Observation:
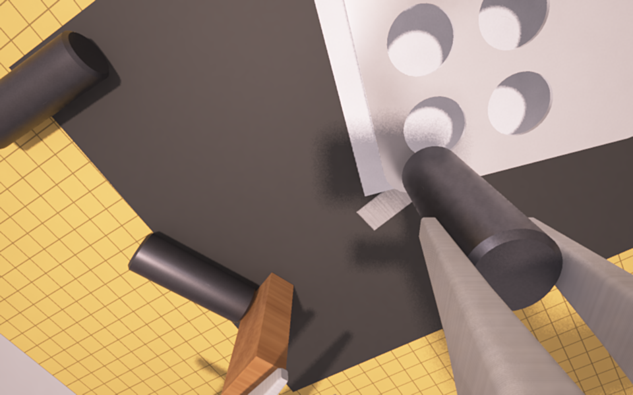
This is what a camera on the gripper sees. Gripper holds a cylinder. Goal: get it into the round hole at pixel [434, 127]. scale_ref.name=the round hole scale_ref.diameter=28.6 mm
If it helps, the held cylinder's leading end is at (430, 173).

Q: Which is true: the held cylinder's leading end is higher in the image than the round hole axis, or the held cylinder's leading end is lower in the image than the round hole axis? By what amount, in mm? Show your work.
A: Tip at (430, 173), round hole at (434, 127)
Gap along the axis ≈ 4.7 mm
Pushed straight in, it lands at (427, 169)
Its miss has a component of 42.4 px toward the bottom of the picture
Scale that way ≈ 2.06 px/mm
Offset = 42.4 / 2.06 = 20.6 mm
So: Lower, 20.6 mm

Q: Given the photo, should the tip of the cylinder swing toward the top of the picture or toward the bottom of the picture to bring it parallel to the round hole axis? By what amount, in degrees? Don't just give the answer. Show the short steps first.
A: Tip at (430, 173)
50 mm back along its center line: (470, 222)
If it were straight, that would be at (470, 222)
The difference has a component of 0.0 px toward the bottom of the picture
At about 2.58 px/mm, that's 0.0 / 2.58 = 0.0 mm
Its rear end leans asin(0.0 / 50) = 0° that way
So: 0°

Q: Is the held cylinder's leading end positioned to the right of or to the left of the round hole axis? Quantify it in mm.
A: Left, 0.9 mm
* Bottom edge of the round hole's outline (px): (431, 157)
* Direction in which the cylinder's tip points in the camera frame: [0.00, -0.40, 0.92]
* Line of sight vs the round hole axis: 22°
